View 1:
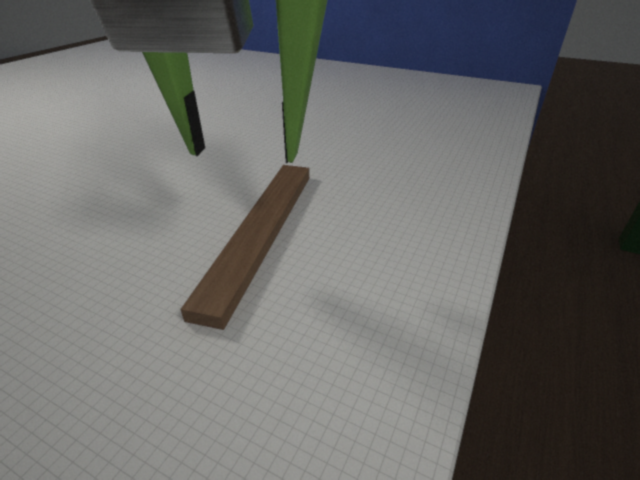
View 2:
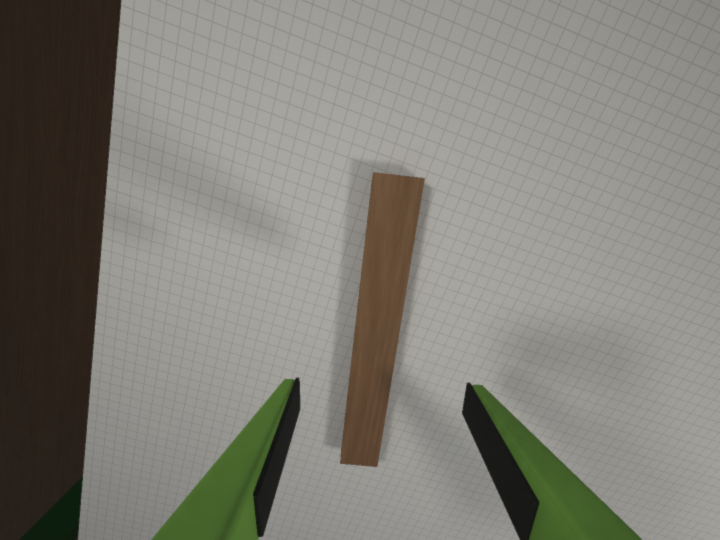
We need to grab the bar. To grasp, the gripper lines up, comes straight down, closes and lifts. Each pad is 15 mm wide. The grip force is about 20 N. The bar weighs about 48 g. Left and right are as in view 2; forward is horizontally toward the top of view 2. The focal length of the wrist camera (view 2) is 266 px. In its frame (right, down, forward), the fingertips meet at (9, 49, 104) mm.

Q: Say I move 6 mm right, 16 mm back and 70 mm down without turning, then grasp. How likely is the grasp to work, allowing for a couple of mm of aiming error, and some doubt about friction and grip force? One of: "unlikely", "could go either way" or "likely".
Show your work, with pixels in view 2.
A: Open fingertips: (334, 337) and (431, 340)
Their height above the table: 15 mm
Way in: clear.
Between the pads: nothing. They close 2 mm short of it.
Answer: unlikely

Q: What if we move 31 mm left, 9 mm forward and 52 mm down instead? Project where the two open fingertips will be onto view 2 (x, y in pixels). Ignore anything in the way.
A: (266, 314) and (378, 318)

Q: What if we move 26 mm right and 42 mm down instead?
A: (365, 338) and (483, 342)

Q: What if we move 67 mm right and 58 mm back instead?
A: (458, 502) and (601, 506)

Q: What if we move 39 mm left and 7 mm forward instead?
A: (198, 376) and (364, 382)

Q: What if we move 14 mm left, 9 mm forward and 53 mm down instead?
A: (295, 313) and (406, 316)
